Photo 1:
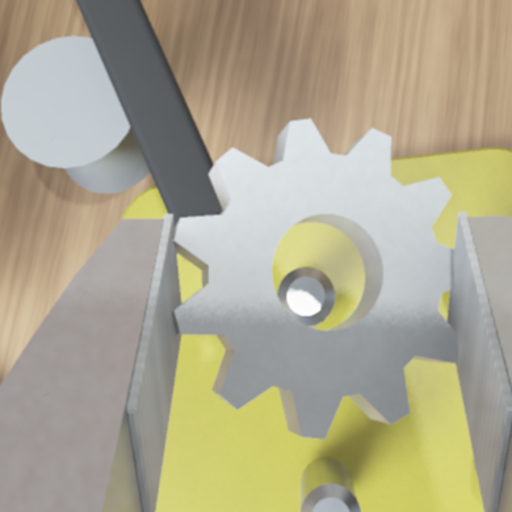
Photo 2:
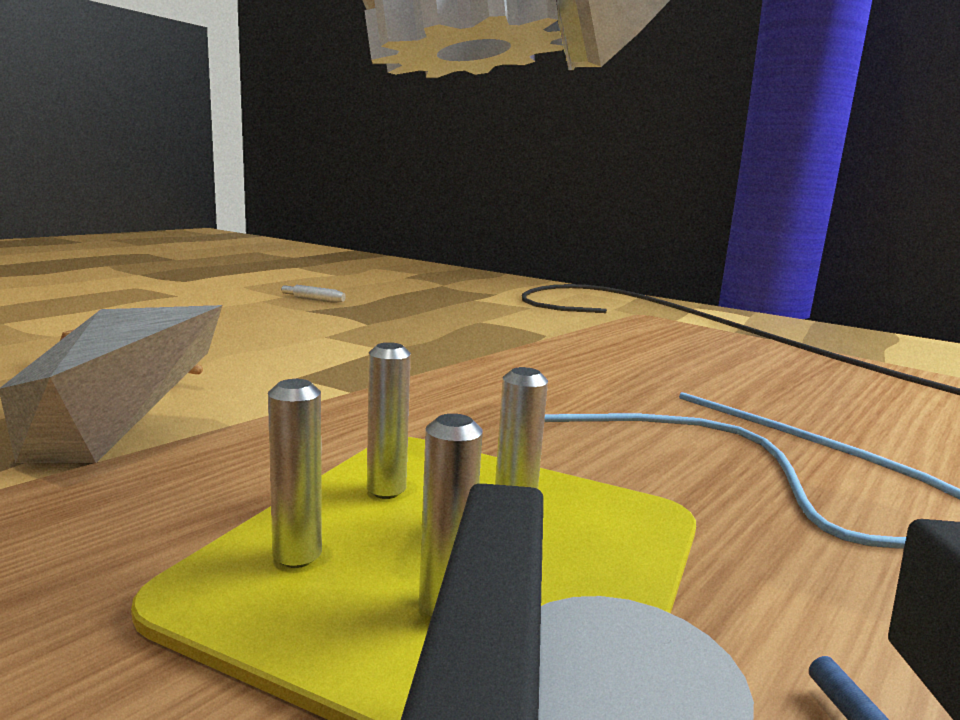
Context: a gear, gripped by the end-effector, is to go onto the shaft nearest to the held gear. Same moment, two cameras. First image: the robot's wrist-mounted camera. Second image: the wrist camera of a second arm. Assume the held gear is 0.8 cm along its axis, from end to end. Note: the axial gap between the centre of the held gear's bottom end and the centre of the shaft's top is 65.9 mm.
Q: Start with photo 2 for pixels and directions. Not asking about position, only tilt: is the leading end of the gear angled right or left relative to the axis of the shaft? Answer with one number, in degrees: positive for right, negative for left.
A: +10

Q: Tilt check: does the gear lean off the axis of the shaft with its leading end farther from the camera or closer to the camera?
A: Closer

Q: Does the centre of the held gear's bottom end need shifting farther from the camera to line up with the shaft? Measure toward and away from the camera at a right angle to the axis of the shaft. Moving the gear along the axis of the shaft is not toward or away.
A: No

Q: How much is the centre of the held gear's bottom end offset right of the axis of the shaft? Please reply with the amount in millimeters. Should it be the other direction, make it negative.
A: -0.1

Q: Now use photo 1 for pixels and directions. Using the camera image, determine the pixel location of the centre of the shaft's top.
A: [306, 295]

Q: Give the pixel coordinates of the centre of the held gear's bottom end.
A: [313, 276]

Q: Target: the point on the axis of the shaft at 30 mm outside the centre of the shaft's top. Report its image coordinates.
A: [306, 286]

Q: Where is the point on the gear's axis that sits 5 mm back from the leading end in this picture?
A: [322, 272]

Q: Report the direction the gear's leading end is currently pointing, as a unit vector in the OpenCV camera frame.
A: [-0.20, 0.28, 0.94]

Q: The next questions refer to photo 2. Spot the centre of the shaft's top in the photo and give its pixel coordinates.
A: [454, 419]

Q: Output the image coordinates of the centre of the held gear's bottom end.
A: [473, 50]

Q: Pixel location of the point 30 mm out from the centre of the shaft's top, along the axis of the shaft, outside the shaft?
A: [462, 265]

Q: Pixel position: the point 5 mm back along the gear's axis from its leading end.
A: [470, 18]

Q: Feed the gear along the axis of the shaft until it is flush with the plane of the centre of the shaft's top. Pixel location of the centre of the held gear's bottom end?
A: [454, 417]

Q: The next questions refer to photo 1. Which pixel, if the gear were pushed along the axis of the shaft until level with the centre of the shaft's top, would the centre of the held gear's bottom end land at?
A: [309, 300]

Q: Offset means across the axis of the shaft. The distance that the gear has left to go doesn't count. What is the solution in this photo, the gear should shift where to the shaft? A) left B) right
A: A

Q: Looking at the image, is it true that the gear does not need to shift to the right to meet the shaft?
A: Yes
